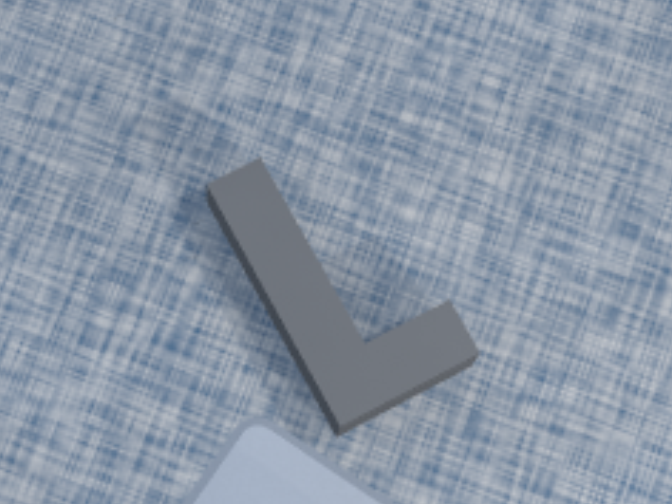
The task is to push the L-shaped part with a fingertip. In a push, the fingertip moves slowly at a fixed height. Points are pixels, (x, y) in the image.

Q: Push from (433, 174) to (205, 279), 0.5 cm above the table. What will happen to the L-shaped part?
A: It slides, and turns counterclockwise by about 45° (seen from above).
